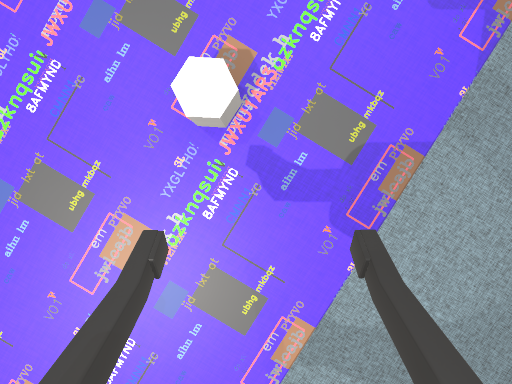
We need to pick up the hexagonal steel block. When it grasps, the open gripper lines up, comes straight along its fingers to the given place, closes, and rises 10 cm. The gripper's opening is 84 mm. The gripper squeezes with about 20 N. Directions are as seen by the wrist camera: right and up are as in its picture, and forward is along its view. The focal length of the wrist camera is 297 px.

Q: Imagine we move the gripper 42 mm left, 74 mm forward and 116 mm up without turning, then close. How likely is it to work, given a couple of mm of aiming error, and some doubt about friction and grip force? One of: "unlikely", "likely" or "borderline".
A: borderline

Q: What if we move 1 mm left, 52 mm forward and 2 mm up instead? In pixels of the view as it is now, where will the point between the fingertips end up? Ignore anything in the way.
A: (256, 223)
